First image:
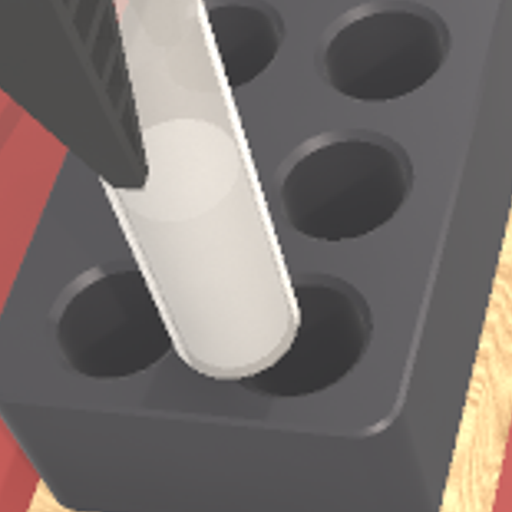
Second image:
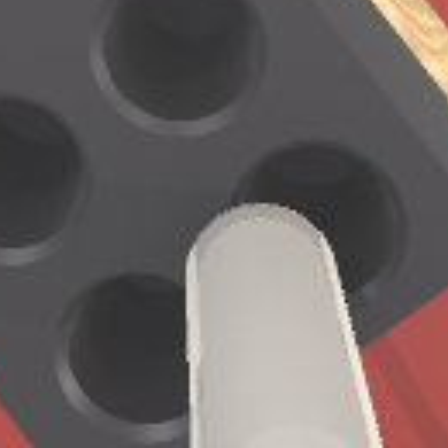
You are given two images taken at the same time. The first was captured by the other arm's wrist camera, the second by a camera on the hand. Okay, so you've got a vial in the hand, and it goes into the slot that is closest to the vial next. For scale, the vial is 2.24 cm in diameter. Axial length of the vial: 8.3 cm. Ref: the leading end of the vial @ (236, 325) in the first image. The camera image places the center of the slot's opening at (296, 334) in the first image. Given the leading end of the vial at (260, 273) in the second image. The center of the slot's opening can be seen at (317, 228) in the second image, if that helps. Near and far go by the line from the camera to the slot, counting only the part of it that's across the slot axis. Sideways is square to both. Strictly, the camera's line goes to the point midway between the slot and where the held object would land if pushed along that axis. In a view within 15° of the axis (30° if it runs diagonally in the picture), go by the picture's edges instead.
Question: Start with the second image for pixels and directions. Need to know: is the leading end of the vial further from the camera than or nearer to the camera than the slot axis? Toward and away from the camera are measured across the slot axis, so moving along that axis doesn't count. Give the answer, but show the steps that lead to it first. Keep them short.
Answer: The second image: tip at (260, 273), slot at (317, 228)
The first image: tip at (236, 325), slot at (296, 334)
Let g be the gap along the axis, d the offset away from the second image's camera, and s the offset to the right in the second image
s ≈ -8.5 mm
In the second image it looks 6.0 mm out along the axis: 0.47 g + 0.88 d + 0.04 s = 6.0
In the first image it looks 5.1 mm out along the axis: 0.61 g - 0.29 d - 0.74 s = 5.1
Solving: g = 1.2 mm, d = 6.6 mm
Final answer: Further

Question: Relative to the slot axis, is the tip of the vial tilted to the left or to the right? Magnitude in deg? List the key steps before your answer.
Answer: Tip at (260, 273)
30 mm back along its center line: (280, 410)
If it were straight, that would be at (256, 407)
The difference has a component of 23.8 px to the right
At about 8.05 px/mm, that's 23.8 / 8.05 = 3.0 mm
Its tail end leans asin(3.0 / 30) = 6° that way, so its tip points to the left
Final answer: 6° left

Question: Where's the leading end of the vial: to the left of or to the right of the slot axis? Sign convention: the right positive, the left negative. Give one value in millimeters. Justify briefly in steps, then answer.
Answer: Tip at (260, 273), slot at (317, 228)
Gap along the axis ≈ 1.1 mm
Pushed straight in, it lands at (260, 269)
Its miss has a component of 57.3 px to the left
Scale that way ≈ 6.72 px/mm
Offset = 57.3 / 6.72 = 8.5 mm
Final answer: -8.5
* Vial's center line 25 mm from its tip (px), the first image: (206, 246)
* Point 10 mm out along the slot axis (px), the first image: (283, 300)
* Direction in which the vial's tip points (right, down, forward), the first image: [0.11, 0.48, 0.87]
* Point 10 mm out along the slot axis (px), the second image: (319, 264)
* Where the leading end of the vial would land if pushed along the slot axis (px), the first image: (238, 329)

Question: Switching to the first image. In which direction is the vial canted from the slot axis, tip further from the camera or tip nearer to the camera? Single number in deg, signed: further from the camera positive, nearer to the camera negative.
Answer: 6
